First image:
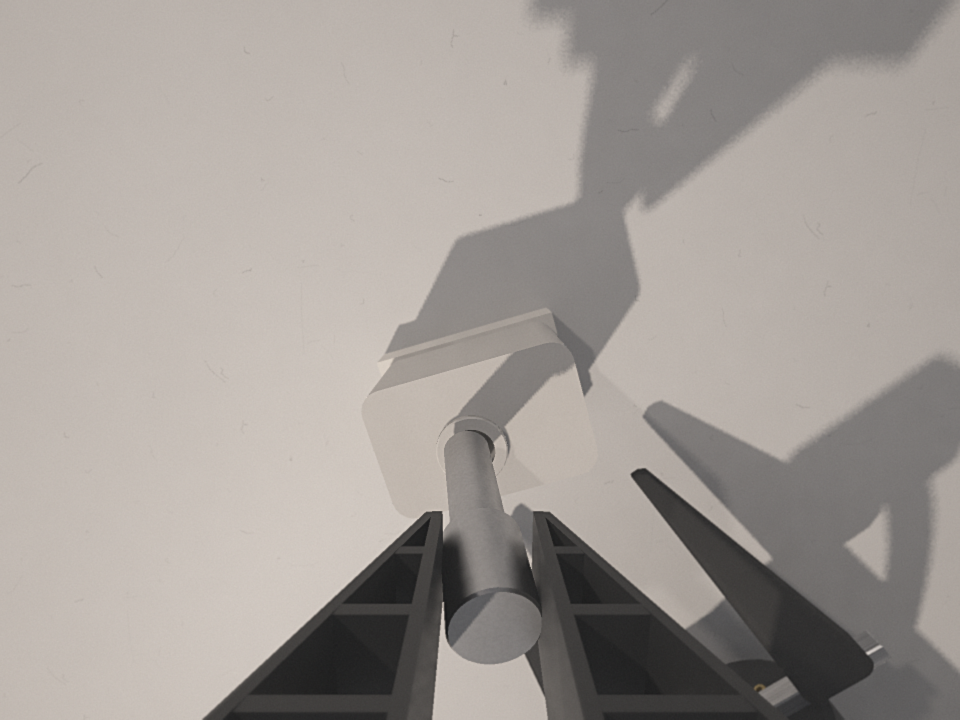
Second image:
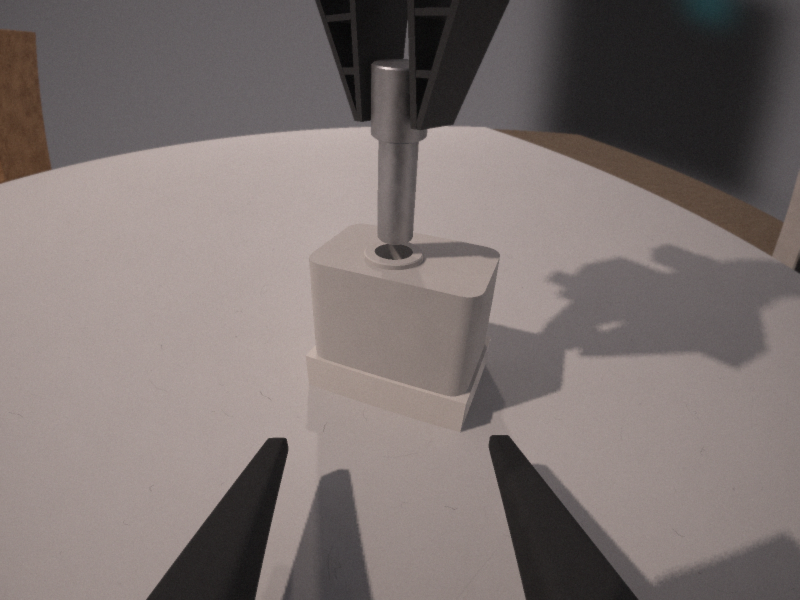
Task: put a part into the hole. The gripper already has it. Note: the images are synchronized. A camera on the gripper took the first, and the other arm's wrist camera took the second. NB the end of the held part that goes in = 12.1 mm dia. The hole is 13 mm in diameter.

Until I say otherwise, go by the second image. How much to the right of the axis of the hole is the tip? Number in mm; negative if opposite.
0.3
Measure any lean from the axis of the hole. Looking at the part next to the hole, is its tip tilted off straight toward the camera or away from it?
Its tip is tilted off away from the camera.
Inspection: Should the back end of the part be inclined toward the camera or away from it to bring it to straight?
The back end should be inclined 10° away from the camera.
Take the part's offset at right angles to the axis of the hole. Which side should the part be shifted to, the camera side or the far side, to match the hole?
The camera side, 2.7 mm.
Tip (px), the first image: [466, 451]
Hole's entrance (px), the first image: [472, 451]
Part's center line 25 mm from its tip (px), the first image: [475, 507]
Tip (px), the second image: [395, 234]
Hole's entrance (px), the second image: [393, 251]
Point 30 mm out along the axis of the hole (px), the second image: [397, 165]
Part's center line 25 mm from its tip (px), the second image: [397, 168]
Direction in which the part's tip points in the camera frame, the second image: [-0.04, 0.75, 0.67]
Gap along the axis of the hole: 5.0 mm
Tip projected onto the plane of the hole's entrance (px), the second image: [394, 248]
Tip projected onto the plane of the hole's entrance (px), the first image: [466, 444]
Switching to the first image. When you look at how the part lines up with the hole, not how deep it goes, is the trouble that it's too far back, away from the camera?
No
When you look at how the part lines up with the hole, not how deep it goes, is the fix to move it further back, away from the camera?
Yes
